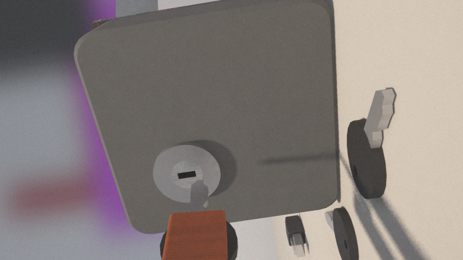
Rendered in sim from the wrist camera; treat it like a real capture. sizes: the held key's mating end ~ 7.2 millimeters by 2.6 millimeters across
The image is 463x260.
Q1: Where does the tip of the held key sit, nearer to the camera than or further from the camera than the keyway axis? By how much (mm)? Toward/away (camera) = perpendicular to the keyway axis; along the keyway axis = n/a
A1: nearer, 1.5 mm

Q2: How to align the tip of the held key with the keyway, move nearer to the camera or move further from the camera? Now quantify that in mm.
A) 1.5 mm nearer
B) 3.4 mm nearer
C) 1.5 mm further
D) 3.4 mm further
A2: C

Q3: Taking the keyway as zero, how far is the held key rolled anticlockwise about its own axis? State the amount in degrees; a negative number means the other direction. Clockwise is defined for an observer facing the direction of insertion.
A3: -5

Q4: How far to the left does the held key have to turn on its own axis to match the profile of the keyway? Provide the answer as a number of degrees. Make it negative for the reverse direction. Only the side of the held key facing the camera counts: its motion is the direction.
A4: 5

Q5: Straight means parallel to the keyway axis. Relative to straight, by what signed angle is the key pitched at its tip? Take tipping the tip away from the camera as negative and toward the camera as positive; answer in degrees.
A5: +6°

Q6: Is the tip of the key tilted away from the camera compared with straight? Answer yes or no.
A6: no

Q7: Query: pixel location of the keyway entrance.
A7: (186,174)

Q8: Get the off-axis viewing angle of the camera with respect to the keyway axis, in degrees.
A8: 32°

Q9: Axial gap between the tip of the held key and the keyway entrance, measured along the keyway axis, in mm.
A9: 7.0 mm

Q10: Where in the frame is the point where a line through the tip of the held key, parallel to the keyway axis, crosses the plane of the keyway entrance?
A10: (201,173)
